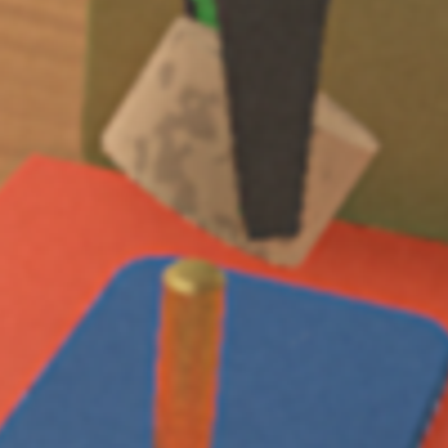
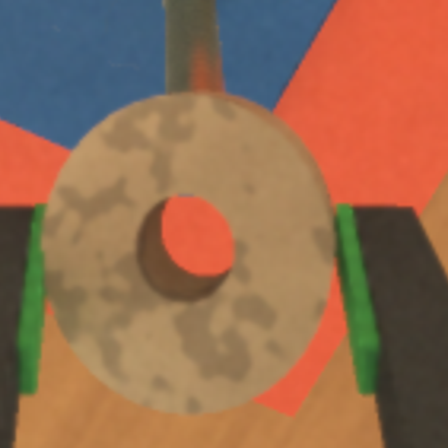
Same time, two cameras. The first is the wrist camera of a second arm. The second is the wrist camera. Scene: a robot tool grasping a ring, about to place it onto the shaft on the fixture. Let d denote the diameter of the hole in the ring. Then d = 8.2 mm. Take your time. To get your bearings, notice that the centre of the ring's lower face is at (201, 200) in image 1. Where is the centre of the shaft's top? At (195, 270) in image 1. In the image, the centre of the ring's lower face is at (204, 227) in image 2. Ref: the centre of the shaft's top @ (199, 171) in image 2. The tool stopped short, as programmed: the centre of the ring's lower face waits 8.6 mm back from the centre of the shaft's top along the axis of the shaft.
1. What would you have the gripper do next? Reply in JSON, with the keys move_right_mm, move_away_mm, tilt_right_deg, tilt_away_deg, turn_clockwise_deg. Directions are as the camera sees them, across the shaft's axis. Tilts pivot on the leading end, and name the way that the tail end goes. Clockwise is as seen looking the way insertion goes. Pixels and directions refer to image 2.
{"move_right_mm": -0.2, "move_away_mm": 0.0, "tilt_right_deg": 7, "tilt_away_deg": 31, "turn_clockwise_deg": 0}
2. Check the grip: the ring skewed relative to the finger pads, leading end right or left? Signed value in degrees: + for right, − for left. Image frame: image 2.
8.8
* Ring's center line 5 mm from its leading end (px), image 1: (227, 160)
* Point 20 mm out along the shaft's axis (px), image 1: (208, 101)
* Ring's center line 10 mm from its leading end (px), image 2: (191, 241)
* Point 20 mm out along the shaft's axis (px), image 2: (207, 315)
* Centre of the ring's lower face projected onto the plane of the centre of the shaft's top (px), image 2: (201, 171)
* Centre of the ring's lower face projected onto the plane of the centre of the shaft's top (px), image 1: (195, 271)
